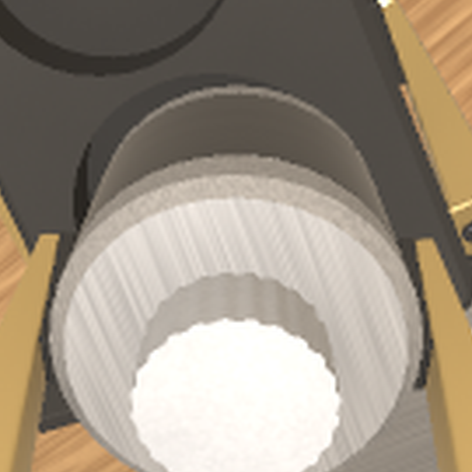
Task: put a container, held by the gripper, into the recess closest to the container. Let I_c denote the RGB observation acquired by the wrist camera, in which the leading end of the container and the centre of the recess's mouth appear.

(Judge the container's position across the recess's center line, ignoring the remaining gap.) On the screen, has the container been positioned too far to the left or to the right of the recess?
It has been positioned too far to the right.

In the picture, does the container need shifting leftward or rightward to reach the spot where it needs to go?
It needs shifting leftward.

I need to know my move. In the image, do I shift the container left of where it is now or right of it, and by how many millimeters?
Left of it, 3.7 mm
